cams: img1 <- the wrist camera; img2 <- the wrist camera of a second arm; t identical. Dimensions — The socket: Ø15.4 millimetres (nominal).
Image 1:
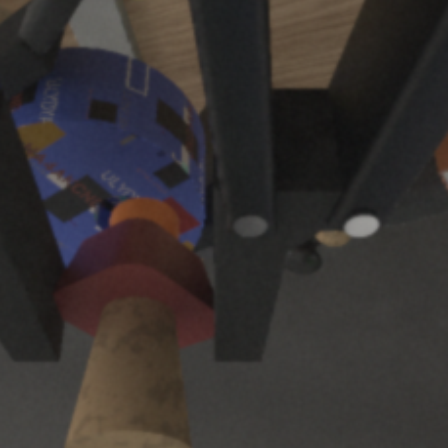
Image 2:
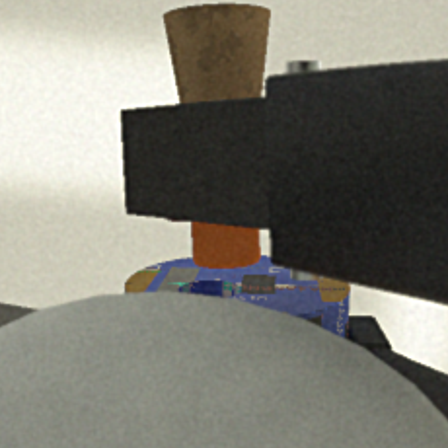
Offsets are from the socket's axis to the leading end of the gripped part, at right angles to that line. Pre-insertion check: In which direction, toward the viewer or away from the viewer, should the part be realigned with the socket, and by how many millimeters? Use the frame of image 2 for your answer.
Away from the viewer, 11.9 mm
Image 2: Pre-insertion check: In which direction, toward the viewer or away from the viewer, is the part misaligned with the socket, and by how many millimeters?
Toward the viewer, 11.9 mm
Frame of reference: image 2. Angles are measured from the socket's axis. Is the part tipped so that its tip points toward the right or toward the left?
Its tip points toward the right.
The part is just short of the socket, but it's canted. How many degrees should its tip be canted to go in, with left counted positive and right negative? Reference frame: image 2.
+2°
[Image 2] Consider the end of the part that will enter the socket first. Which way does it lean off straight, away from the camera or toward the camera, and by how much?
Toward the camera, 2°
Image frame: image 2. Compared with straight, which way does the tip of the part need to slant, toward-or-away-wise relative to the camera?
Away from the camera
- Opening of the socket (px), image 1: [125, 217]
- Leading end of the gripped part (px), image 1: [145, 218]
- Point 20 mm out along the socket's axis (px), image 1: [118, 283]
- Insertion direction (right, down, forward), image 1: [0.00, -0.84, 0.55]
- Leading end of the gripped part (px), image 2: [226, 261]
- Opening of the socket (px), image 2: [210, 289]
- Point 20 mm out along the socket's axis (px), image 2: [209, 207]
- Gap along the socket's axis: 10.1 mm
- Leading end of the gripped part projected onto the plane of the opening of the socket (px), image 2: [226, 304]
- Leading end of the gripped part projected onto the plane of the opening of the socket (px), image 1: [147, 185]
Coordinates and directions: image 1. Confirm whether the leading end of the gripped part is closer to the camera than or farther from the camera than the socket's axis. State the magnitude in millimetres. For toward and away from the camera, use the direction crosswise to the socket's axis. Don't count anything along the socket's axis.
Closer, 11.7 mm
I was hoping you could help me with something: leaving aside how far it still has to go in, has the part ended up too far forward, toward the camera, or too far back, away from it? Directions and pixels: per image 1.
forward
